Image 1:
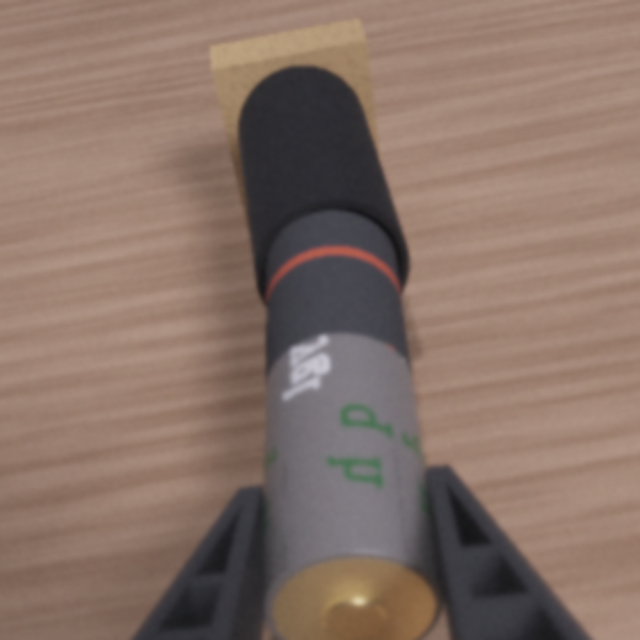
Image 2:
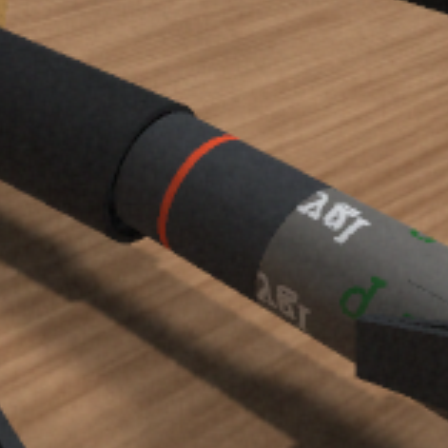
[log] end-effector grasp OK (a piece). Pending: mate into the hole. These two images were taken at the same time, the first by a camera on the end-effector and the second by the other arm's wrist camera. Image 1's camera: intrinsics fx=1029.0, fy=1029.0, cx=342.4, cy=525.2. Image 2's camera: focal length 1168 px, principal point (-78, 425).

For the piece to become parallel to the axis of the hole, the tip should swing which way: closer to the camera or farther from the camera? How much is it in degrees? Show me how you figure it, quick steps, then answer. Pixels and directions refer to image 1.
If it were straight, the piece would be seen about 32° from end-on
It's seen about 34° from end-on
Its tail end leans 34 - 32 = 2° farther from the camera, so its tip points closer to the camera
So: Farther, 2°

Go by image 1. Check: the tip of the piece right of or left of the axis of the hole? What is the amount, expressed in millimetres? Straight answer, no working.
Left, 0.1 mm

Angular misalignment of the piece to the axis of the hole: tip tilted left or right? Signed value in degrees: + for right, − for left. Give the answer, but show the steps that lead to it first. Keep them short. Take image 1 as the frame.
Tip at (331, 267)
50 mm back along its center line: (345, 488)
If it were straight, that would be at (377, 477)
The difference has a component of 33.4 px left
At about 7.79 px/mm, that's 33.4 / 7.79 = 4.3 mm
Its tail end leans asin(4.3 / 50) = 5° that way, so its tip points right
So: 5

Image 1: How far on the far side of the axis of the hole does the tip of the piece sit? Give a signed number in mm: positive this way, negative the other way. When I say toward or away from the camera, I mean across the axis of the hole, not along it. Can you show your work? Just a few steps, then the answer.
Image 1: tip at (331, 267), hole at (333, 272)
Image 2: tip at (157, 169), hole at (152, 175)
Let g be the gap along the axis, d the offset away from image 1's camera, and s the offset to the right in image 1
s ≈ -0.1 mm
In image 1 it looks -0.8 mm out along the axis: 0.54 g + 0.84 d = -0.8
In image 2 it looks 0.4 mm out along the axis: 0.86 g + 0.27 d + 0.43 s = 0.4
Solving: g = 1.0 mm, d = -1.6 mm
So: -1.6
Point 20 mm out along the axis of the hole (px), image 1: (349, 344)
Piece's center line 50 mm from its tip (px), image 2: (403, 307)
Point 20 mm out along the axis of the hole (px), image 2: (247, 220)
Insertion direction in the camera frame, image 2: [-0.67, -0.49, 0.56]
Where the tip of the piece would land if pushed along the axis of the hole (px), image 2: (153, 167)
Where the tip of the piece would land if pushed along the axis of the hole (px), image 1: (330, 264)

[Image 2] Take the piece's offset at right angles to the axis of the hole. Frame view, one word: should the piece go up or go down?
down

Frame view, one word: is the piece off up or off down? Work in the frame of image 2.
up

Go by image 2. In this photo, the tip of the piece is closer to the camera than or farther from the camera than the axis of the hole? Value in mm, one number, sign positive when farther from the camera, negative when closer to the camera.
-0.9

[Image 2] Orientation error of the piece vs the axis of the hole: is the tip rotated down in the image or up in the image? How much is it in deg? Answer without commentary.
Up, 3°

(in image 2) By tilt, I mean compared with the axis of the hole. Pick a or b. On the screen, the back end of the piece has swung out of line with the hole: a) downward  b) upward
a
